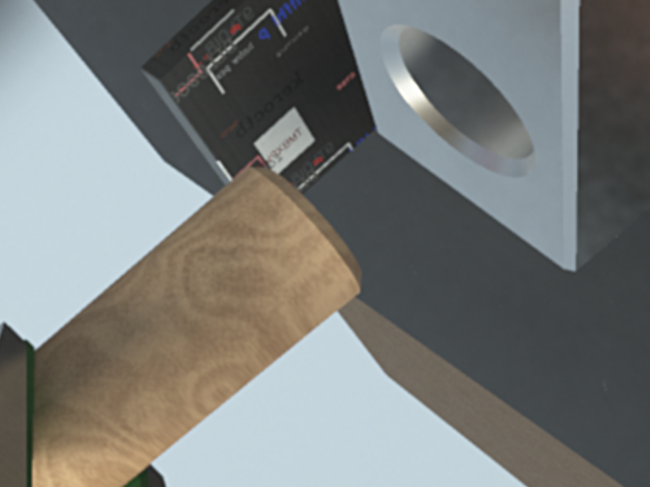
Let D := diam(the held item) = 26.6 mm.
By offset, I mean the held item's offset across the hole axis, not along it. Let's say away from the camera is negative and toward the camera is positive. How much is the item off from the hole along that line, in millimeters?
-1.7 mm
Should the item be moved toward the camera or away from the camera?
toward the camera
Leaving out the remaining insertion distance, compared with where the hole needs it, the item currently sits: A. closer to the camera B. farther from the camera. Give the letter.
B
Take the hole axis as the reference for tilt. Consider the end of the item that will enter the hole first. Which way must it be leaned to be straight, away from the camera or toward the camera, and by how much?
Away from the camera, 2°
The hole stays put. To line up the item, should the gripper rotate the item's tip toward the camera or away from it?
Rotate the tip 2° away from the camera.
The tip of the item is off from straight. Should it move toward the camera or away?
away
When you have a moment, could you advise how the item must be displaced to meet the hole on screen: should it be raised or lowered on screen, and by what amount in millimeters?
Lowered, 0.9 mm
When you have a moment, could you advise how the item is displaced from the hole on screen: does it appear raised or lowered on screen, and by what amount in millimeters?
Raised, 0.9 mm
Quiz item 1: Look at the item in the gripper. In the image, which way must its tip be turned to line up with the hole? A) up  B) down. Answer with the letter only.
A
